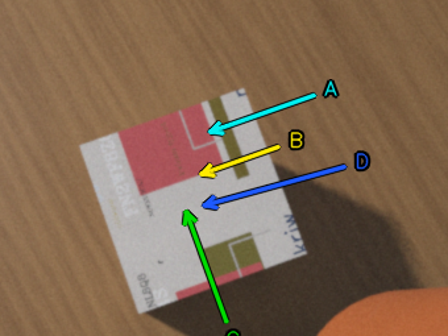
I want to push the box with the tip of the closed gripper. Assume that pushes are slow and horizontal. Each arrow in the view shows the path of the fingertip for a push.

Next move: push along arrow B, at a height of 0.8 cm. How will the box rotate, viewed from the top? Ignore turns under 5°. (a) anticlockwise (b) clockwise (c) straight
a
